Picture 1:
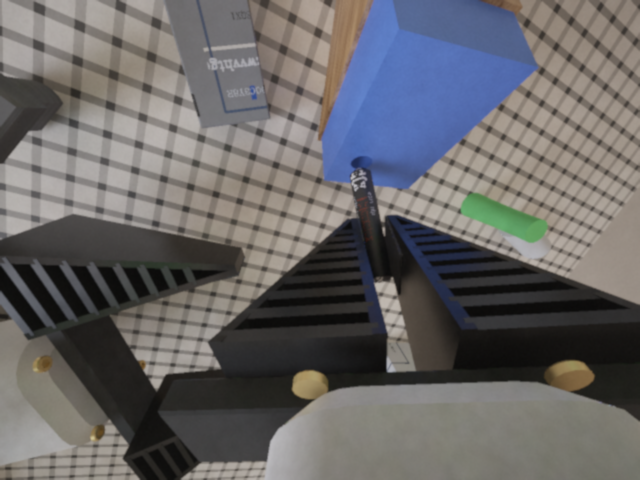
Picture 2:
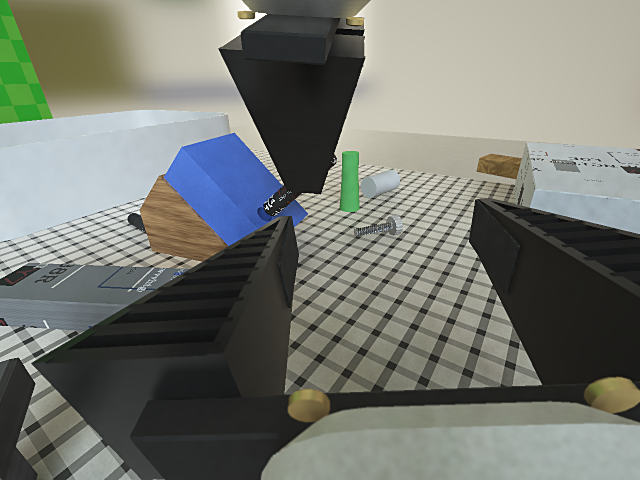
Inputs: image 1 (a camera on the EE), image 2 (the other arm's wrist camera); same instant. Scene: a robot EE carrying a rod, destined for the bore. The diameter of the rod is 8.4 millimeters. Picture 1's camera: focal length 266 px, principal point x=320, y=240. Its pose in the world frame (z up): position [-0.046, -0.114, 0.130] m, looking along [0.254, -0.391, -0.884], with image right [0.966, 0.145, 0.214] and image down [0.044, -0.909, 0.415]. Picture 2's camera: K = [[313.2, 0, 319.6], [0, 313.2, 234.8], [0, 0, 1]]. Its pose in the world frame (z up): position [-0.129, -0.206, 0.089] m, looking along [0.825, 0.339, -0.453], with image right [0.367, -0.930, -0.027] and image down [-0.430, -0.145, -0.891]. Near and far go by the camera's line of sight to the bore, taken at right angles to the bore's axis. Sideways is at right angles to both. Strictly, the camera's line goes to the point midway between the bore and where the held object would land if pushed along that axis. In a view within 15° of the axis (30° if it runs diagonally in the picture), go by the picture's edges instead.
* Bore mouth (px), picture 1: x=361, y=162
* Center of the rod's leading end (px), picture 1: x=359, y=171
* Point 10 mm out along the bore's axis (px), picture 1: x=364, y=184
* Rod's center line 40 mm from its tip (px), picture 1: x=379, y=273
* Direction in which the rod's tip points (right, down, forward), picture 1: [-0.13, -0.95, 0.27]
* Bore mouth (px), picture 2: x=264, y=214
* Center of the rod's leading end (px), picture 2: x=268, y=210
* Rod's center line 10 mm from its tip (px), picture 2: x=281, y=198
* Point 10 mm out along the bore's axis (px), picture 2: x=275, y=202
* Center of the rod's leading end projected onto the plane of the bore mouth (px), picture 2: x=263, y=215
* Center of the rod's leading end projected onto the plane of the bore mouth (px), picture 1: x=358, y=162
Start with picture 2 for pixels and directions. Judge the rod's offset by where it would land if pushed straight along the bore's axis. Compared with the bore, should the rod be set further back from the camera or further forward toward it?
Further back
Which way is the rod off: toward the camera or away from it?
Toward the camera, 1.1 mm.
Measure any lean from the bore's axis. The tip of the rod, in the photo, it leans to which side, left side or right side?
left
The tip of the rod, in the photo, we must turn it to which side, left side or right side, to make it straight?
right
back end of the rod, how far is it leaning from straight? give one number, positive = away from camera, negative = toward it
+5°
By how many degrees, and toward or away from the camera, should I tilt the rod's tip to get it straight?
5 degrees, away from the camera.
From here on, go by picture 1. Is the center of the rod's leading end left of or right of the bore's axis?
Left
